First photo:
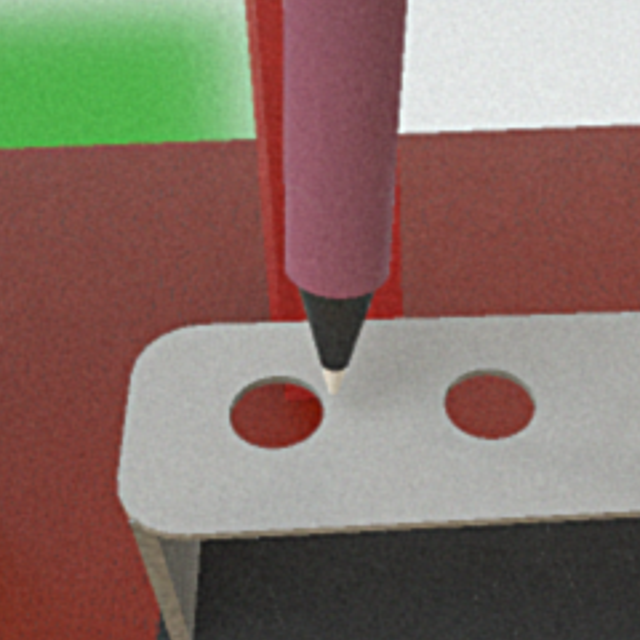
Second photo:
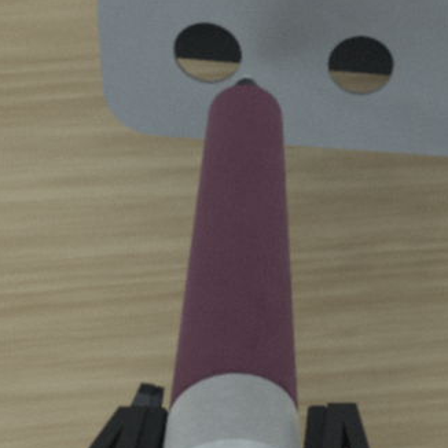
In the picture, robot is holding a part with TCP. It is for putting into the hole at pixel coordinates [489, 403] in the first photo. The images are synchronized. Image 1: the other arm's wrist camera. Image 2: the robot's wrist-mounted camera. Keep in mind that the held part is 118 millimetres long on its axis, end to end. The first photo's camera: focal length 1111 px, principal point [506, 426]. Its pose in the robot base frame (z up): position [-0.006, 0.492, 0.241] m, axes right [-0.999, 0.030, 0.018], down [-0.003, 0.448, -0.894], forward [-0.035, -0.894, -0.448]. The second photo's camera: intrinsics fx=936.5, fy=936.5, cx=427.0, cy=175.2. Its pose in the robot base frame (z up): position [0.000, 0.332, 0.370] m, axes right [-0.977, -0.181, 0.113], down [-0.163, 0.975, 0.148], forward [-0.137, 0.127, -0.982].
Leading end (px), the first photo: [333, 391]
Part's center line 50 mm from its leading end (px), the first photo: [343, 69]
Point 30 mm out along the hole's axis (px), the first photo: [503, 259]
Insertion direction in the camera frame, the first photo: [-0.07, 0.62, 0.78]
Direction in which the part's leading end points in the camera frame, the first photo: [-0.13, 0.72, 0.68]
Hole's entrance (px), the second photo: [360, 66]
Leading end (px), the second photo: [246, 77]
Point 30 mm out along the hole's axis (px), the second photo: [362, 139]
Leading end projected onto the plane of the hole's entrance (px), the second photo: [249, 64]
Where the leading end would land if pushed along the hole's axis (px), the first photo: [335, 417]
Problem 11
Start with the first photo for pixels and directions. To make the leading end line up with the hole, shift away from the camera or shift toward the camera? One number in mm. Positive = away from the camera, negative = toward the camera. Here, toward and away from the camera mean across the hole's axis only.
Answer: 3.1
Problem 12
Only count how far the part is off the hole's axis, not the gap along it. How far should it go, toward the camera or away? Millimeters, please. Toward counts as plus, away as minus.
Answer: -3.1 mm
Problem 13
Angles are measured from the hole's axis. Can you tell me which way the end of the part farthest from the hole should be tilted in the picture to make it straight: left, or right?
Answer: Left
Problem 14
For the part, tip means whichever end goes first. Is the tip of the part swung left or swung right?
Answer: It's swung left.
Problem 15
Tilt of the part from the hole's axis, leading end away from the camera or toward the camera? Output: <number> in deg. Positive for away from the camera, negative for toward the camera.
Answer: -8
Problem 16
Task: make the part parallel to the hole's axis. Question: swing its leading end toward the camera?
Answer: No
